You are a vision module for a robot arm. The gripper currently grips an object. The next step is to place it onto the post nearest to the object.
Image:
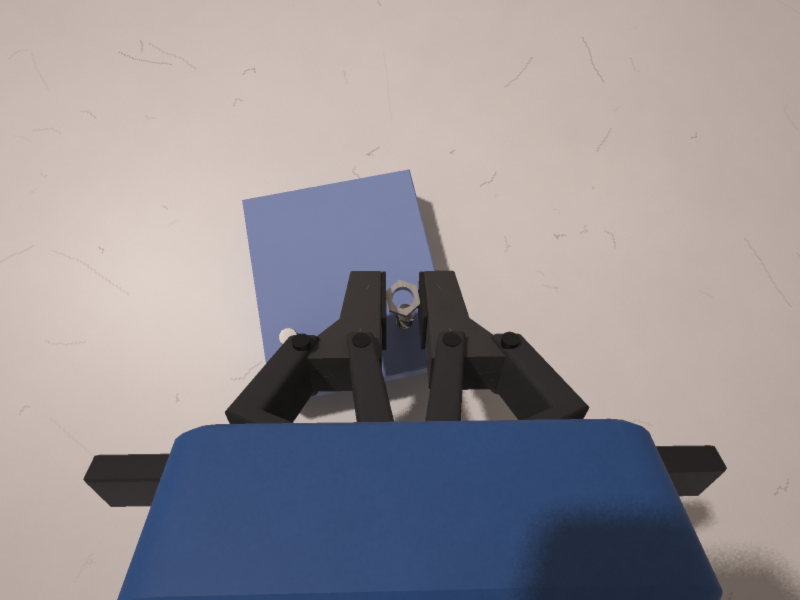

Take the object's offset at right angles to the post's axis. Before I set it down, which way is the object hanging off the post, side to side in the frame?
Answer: Left
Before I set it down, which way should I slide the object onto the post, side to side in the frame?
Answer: Right
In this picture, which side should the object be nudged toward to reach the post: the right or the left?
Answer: It should be nudged toward the right.
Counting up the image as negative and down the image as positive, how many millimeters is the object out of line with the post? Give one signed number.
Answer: -2.3 mm
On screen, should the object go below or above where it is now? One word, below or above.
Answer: below
